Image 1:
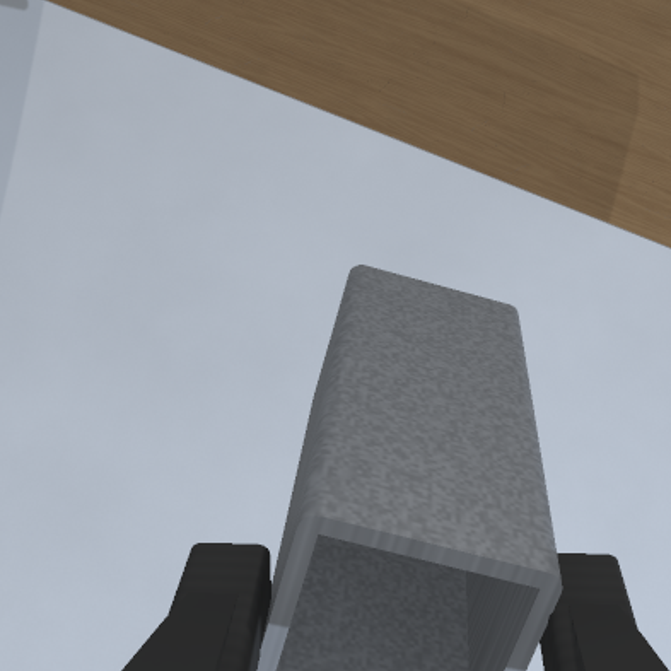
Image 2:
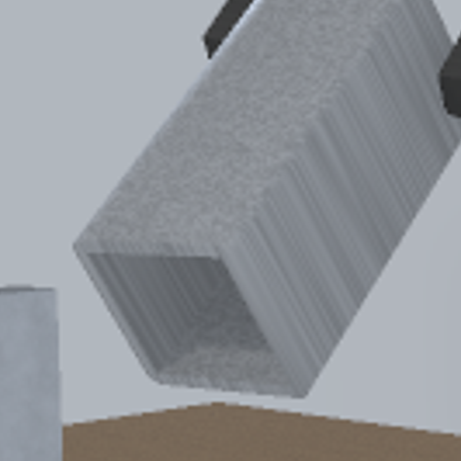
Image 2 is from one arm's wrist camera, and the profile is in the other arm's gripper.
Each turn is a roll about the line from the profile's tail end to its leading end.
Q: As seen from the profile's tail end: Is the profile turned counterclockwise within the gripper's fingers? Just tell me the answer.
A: no
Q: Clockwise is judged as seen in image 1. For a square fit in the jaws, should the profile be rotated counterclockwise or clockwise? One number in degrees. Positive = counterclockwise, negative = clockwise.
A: 14.6
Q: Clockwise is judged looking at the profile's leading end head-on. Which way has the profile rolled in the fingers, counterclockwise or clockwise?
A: counterclockwise
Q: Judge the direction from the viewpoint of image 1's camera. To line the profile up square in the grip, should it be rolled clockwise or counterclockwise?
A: counterclockwise
